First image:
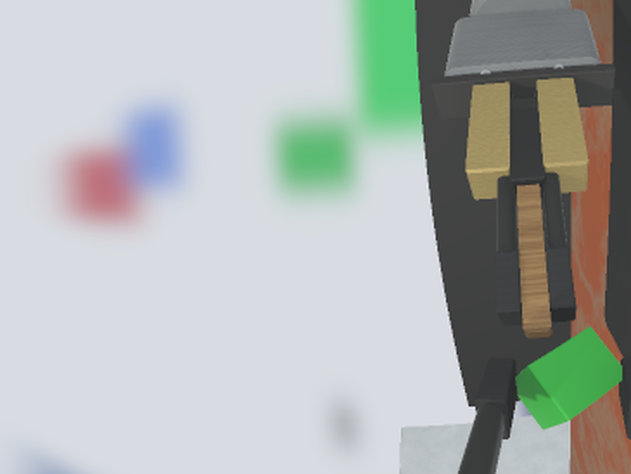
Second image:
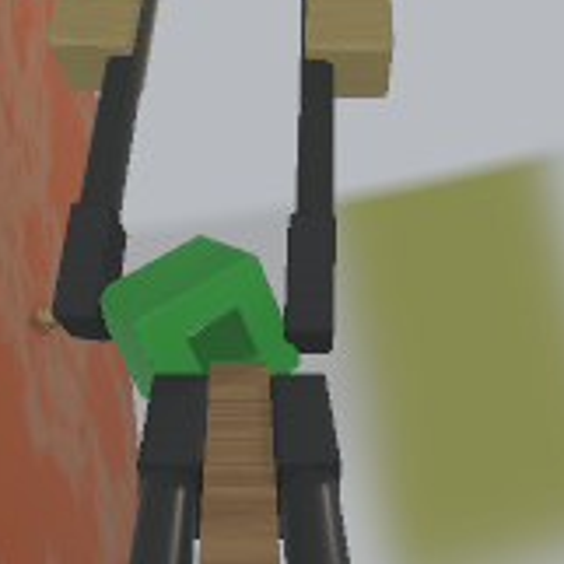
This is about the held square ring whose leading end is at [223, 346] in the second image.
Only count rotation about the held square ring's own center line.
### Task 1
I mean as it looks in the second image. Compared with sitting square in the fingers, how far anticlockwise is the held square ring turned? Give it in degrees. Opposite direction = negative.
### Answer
+25
